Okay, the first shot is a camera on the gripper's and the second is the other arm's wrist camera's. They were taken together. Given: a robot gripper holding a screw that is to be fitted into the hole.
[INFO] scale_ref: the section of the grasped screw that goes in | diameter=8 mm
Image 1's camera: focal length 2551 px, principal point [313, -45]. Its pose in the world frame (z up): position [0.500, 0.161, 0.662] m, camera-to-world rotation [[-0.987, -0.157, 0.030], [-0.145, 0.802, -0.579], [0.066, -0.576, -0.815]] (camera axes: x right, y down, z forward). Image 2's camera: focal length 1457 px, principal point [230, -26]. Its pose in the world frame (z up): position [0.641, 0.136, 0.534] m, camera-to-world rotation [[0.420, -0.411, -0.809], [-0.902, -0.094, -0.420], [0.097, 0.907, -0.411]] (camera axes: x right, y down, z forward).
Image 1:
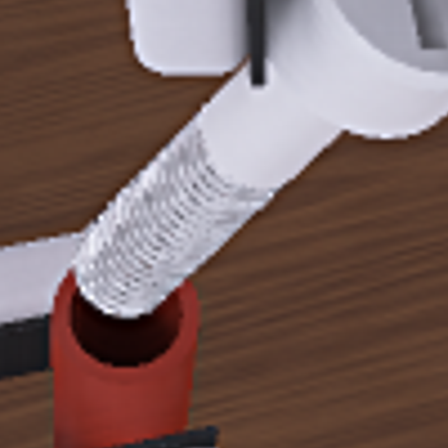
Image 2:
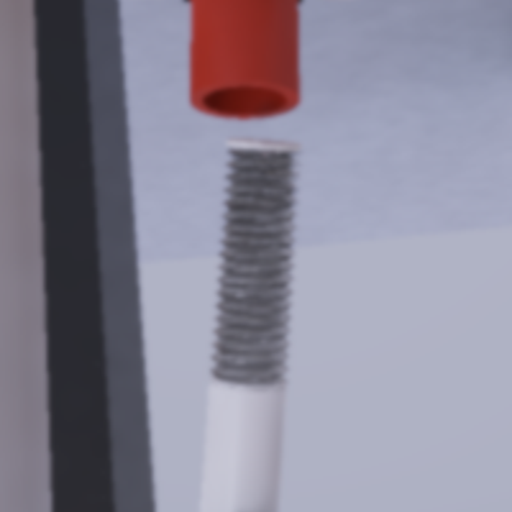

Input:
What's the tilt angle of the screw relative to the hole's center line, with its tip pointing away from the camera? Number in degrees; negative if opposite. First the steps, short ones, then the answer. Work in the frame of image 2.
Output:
If it were straight, the screw would be seen about 72° from end-on
It's seen about 93° from end-on
Its back end leans 93 - 72 = 21° further from the camera, so its tip points nearer to the camera
Final answer: -21
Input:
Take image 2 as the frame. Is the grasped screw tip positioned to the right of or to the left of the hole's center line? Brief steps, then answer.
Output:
Tip at [264, 141], hole at [244, 101]
Gap along the axis ≈ 4.3 mm
Pushed straight in, it lands at [264, 100]
Its miss has a component of 19.3 px to the right
Scale that way ≈ 9.8 px/mm
Offset = 19.3 / 9.8 = 2.0 mm
Final answer: right
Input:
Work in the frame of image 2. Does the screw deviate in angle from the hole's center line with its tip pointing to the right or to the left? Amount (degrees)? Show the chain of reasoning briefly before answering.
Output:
Tip at [264, 141]
30 mm back along its center line: [244, 443]
If it were straight, that would be at [267, 452]
The difference has a component of 22.8 px to the left
At about 10.44 px/mm, that's 22.8 / 10.44 = 2.2 mm
Its back end leans asin(2.2 / 30) = 4° that way, so its tip points to the right
Final answer: right, 4°
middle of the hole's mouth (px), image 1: [126, 314]
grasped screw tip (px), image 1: [118, 269]
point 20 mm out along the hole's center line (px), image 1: [131, 208]
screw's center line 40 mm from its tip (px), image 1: [360, 31]
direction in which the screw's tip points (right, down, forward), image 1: [-0.44, 0.48, 0.76]
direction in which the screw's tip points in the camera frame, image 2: [0.07, -1.00, 0.06]
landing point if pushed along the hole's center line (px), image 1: [117, 291]
